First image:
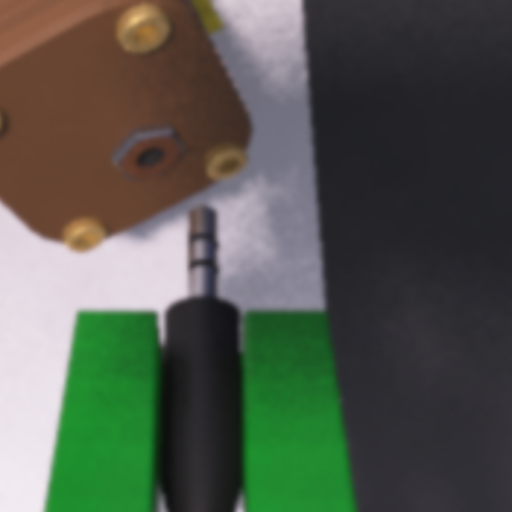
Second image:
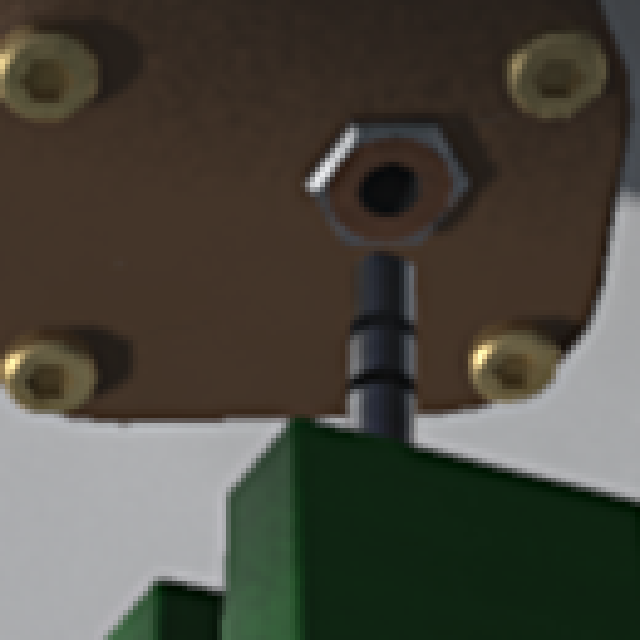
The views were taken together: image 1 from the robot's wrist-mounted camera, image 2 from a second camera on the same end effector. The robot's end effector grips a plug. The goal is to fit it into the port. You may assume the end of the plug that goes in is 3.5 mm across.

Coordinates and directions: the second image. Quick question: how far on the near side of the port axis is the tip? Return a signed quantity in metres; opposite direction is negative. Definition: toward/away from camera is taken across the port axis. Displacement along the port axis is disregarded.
0.004

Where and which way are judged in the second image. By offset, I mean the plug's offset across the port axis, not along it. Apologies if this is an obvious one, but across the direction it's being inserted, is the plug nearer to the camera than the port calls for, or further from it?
nearer

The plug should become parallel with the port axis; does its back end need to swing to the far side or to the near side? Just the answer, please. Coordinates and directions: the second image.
Near side

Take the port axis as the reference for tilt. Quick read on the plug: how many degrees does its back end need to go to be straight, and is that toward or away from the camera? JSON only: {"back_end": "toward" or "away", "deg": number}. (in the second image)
{"back_end": "toward", "deg": 17.1}

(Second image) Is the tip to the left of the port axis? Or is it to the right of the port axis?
Left

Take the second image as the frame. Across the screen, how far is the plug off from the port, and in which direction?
1 mm to the left

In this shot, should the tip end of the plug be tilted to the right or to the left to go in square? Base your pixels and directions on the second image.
It should be tilted to the left.
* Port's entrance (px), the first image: [150, 157]
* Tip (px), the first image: [203, 211]
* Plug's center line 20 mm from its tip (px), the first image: [202, 363]
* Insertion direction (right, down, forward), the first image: [-0.35, -0.80, 0.50]
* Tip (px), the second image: [382, 265]
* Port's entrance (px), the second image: [389, 190]
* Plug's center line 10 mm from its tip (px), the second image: [381, 423]
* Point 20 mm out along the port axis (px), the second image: [443, 403]
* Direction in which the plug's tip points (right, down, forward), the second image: [0.00, -0.85, 0.52]
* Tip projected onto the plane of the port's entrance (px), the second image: [352, 139]
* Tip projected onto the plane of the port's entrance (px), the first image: [168, 133]
